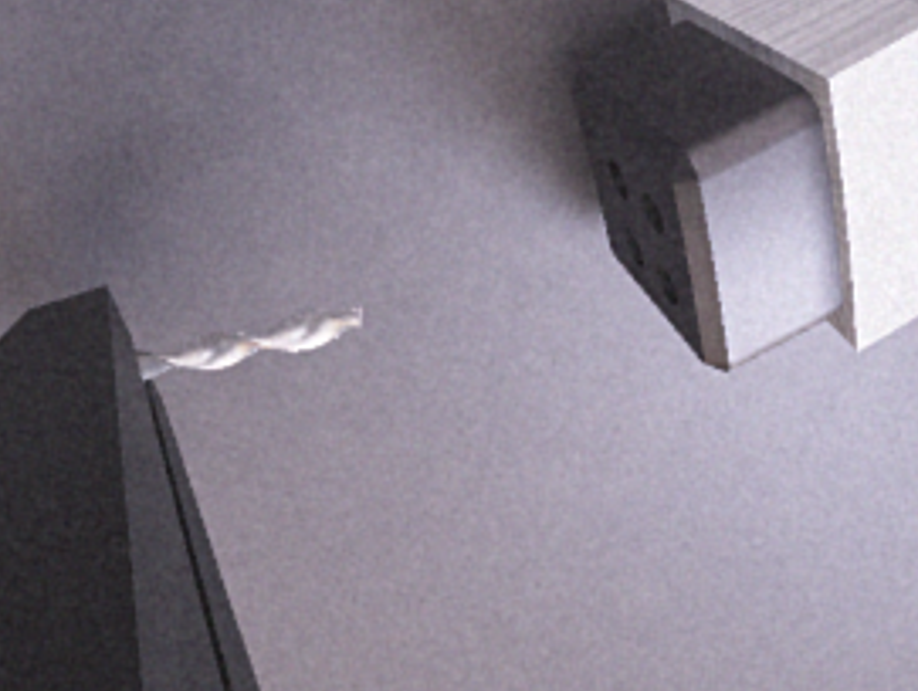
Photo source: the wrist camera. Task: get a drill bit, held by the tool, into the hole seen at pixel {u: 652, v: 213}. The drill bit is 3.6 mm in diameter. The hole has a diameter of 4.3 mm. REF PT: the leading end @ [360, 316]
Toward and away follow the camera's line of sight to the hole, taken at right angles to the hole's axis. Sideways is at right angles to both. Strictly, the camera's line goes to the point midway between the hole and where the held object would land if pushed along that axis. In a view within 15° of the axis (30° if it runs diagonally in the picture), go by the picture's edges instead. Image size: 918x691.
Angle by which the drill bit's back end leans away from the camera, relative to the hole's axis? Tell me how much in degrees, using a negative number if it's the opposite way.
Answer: 10
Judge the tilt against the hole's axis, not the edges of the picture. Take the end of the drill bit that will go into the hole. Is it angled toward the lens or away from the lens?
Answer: Toward the lens
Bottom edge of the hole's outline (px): [661, 235]
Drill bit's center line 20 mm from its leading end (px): [158, 361]
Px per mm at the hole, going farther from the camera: 2.9
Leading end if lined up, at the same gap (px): [366, 335]
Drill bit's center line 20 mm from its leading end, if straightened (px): [155, 388]
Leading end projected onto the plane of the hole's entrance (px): [638, 198]
